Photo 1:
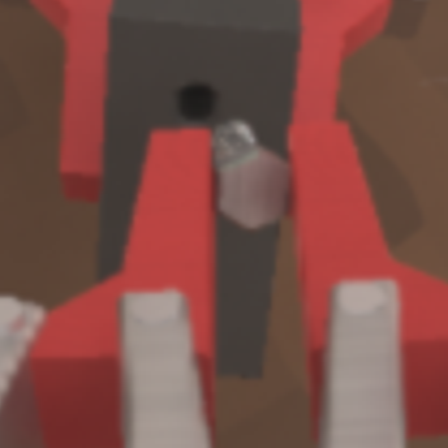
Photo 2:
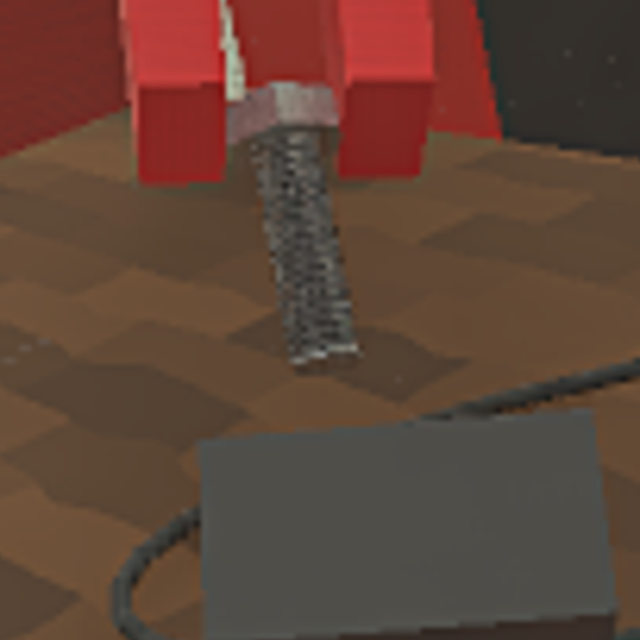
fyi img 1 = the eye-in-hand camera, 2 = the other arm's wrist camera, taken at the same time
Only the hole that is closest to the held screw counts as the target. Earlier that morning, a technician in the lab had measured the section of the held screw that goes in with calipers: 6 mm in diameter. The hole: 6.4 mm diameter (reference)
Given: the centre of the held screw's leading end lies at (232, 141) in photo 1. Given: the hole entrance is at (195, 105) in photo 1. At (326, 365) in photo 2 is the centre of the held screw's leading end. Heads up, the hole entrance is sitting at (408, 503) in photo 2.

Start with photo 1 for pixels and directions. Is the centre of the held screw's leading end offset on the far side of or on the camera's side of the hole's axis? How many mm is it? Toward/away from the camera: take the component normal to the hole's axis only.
1 mm to the camera's side
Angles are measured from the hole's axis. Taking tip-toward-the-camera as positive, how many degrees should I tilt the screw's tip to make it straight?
13 degrees
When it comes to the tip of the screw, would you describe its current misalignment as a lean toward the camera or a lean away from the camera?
Away
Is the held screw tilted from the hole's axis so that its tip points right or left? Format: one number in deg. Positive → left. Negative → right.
+7
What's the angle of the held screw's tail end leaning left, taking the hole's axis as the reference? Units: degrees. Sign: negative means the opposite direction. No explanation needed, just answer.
-7
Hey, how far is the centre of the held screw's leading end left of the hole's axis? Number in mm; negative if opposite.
-6
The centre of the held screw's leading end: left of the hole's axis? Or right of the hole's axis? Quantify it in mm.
6 mm right
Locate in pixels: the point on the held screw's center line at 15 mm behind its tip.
(245, 173)
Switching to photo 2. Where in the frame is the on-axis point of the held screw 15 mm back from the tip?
(294, 195)
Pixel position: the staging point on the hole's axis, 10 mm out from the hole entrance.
(399, 390)
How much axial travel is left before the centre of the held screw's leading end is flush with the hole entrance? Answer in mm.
12 mm
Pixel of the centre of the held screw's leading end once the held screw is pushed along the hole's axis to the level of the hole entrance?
(335, 502)
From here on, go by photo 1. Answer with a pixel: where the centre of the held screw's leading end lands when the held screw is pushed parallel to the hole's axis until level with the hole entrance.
(233, 101)
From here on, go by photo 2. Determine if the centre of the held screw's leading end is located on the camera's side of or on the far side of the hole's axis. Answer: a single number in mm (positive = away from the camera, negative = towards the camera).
-1
